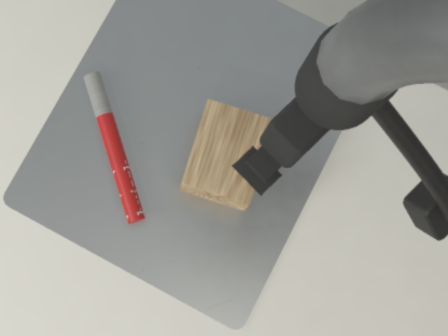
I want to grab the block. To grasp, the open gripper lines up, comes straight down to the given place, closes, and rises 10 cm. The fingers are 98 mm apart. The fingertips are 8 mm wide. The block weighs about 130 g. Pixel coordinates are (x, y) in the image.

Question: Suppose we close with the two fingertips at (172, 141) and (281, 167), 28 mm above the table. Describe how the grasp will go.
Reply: It's held firmly, and lifts cleanly.
